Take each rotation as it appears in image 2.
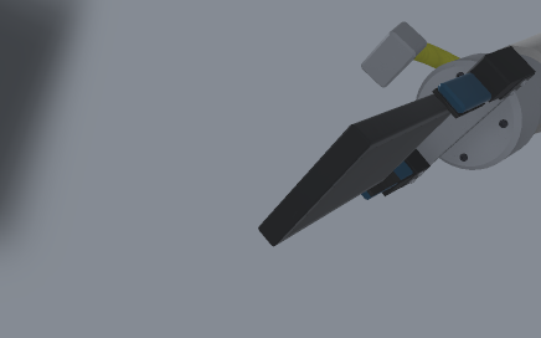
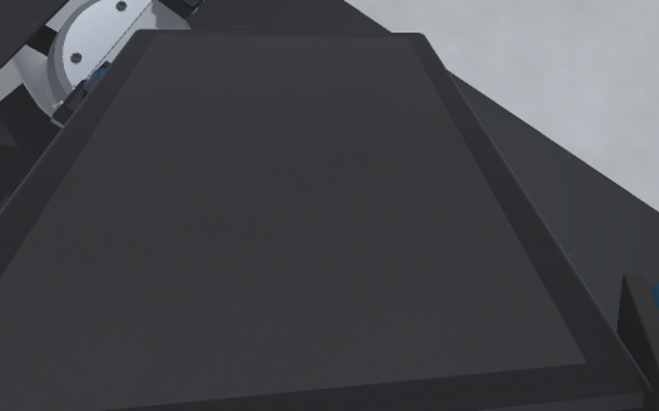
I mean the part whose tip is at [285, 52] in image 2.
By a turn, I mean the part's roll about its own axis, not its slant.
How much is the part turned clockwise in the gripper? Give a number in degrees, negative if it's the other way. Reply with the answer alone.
2

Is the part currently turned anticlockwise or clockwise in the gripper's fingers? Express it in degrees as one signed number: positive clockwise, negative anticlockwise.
2
